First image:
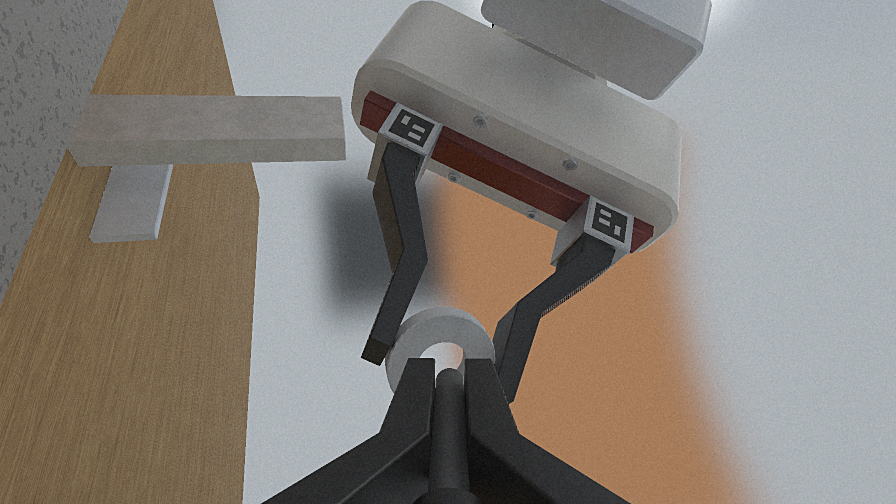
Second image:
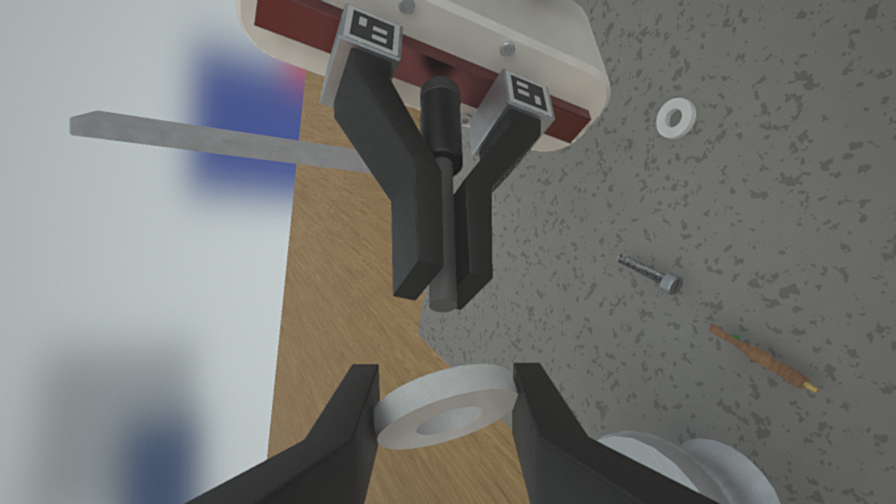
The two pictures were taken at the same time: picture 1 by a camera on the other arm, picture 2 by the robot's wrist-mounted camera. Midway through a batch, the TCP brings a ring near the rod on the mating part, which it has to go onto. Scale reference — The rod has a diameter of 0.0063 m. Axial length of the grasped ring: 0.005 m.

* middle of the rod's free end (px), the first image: (449, 381)
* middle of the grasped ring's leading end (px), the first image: (442, 366)
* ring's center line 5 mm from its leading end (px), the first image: (438, 356)
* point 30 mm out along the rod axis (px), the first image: (450, 334)
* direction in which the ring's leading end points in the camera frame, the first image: [0.23, 0.29, -0.93]
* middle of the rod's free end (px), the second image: (442, 305)
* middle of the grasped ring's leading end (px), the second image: (443, 396)
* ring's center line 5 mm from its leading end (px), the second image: (449, 420)
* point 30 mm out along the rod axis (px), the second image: (444, 449)
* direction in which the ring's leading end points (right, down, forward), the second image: [-0.28, -0.78, 0.56]
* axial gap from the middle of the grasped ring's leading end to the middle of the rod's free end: 18 mm
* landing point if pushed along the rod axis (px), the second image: (442, 316)
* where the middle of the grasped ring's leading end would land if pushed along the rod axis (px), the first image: (441, 400)

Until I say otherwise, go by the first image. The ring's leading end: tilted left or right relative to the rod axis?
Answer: right

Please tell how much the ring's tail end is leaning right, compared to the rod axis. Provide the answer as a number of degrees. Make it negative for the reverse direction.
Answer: -13.7

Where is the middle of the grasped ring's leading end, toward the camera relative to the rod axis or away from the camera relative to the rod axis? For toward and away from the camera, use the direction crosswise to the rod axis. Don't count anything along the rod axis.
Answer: away

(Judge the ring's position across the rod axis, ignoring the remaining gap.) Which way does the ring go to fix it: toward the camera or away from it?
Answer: Toward the camera, 5 mm.

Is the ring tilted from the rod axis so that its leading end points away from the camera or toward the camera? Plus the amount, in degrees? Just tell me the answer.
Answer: away, 6.6 degrees
